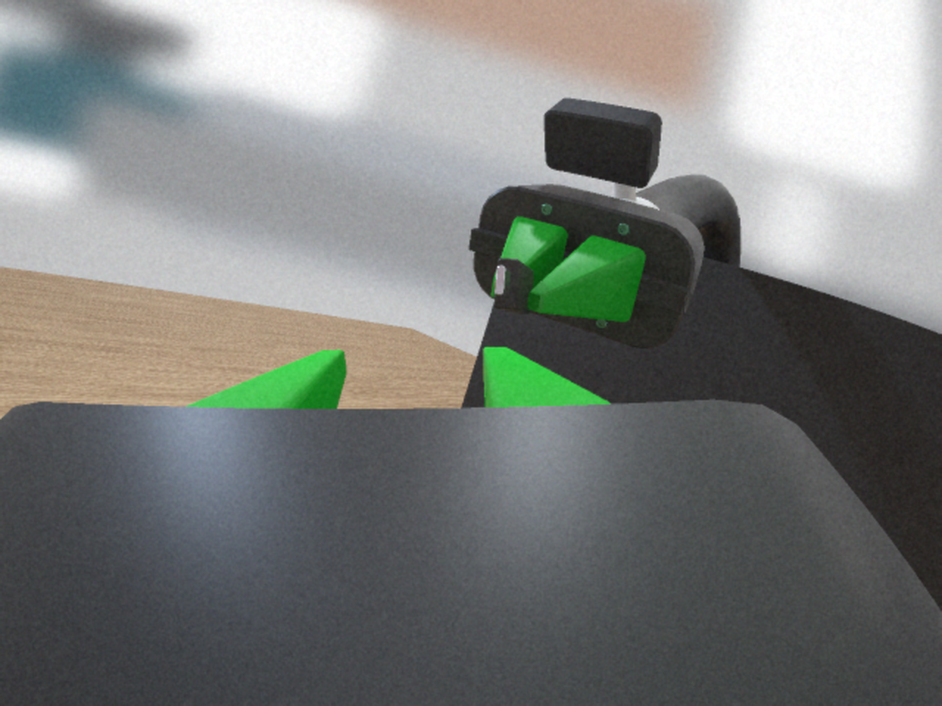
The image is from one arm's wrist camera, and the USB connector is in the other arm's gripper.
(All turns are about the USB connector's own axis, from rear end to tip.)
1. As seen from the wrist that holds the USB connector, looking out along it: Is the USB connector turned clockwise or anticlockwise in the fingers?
Clockwise

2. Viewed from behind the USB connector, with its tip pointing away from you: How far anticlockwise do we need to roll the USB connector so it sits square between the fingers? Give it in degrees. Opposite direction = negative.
+13.4

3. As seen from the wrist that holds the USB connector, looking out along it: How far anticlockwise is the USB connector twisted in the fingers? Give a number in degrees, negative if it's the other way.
-13.4
